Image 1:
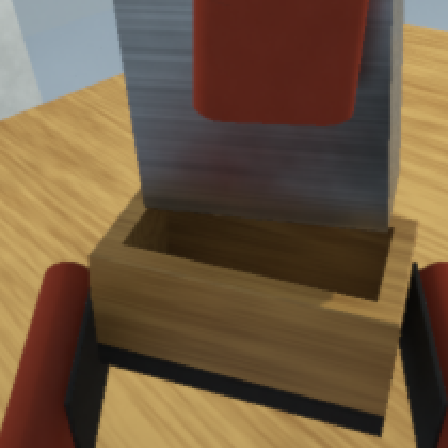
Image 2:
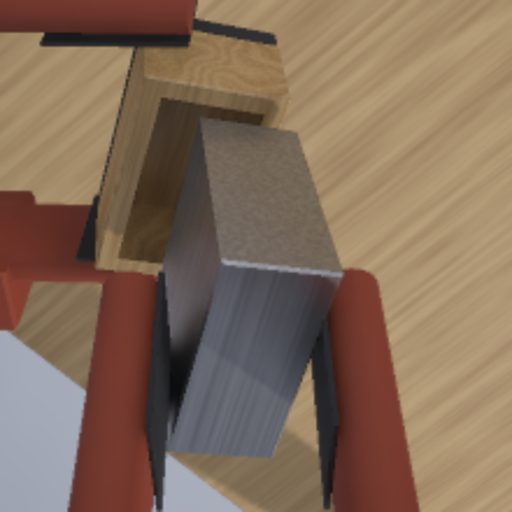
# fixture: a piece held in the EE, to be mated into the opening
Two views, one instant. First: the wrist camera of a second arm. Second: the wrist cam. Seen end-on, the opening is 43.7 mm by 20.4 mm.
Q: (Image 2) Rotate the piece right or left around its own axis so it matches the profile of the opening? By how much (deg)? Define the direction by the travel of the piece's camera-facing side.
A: 1.4° right
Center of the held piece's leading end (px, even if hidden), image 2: (223, 211)
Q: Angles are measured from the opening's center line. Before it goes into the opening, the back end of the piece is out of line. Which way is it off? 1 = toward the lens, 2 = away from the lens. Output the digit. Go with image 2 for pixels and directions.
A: 1
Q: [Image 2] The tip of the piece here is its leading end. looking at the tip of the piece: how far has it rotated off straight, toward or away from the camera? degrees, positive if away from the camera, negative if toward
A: +5.9°
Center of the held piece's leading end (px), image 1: (274, 190)
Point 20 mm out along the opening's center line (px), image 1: (267, 136)
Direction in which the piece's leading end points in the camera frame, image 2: [-0.11, -0.51, 0.85]
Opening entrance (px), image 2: (186, 190)
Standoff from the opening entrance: 4.7 mm
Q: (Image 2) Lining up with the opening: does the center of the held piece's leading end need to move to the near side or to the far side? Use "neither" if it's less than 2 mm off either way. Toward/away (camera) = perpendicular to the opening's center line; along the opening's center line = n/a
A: Near side
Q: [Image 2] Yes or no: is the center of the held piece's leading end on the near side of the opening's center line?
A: No
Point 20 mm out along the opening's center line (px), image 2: (191, 262)
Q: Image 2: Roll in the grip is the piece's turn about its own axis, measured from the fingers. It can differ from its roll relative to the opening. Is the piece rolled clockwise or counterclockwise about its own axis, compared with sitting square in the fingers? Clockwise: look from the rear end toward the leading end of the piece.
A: Clockwise
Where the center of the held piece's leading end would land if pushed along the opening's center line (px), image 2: (221, 196)
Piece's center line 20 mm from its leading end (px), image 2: (234, 278)
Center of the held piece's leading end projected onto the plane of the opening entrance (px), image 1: (273, 212)
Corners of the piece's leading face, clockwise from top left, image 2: (201, 118), (293, 132), (242, 293), (159, 284)
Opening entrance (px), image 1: (261, 235)
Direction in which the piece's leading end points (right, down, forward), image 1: [0.06, 0.89, 0.46]
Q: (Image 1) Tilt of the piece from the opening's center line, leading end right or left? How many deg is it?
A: 6.0° right
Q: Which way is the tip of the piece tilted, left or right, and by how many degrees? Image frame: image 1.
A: Right, 6.0 degrees
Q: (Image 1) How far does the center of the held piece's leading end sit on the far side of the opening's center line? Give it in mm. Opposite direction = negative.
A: 7.2
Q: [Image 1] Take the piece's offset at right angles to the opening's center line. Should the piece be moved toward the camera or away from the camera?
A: toward the camera
